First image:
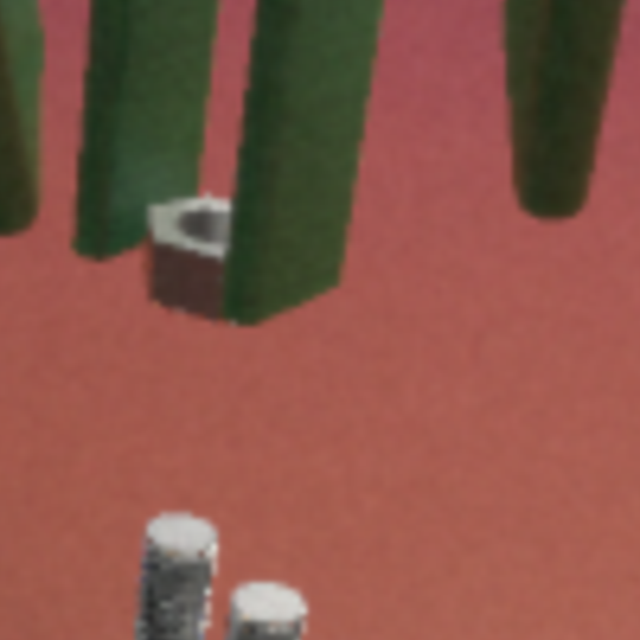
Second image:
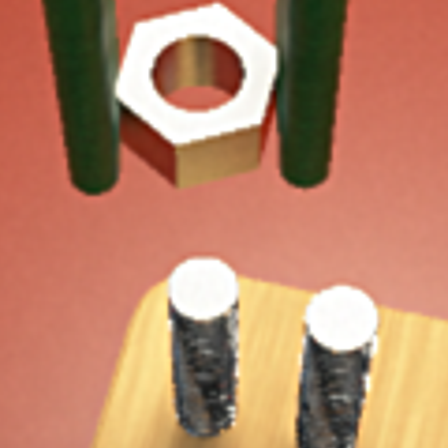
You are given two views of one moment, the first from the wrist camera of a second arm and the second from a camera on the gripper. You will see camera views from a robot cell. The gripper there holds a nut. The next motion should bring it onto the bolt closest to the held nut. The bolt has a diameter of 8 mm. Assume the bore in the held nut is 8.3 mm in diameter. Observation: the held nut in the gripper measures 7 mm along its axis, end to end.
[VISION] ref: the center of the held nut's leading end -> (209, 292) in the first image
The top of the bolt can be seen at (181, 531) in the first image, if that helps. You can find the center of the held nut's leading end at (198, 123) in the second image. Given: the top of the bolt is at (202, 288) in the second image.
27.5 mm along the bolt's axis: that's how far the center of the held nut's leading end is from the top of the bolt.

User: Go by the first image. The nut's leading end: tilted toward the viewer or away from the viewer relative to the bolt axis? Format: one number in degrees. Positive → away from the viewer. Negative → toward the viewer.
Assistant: 0
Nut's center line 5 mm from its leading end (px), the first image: (214, 244)
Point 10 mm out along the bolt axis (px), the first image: (191, 448)
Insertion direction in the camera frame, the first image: [-0.12, 0.79, 0.60]
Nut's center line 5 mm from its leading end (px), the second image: (198, 87)
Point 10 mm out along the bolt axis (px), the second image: (201, 234)
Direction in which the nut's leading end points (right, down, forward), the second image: [0.03, 0.35, 0.94]
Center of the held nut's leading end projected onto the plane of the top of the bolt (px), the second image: (202, 288)
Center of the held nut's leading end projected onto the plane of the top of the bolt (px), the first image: (181, 531)
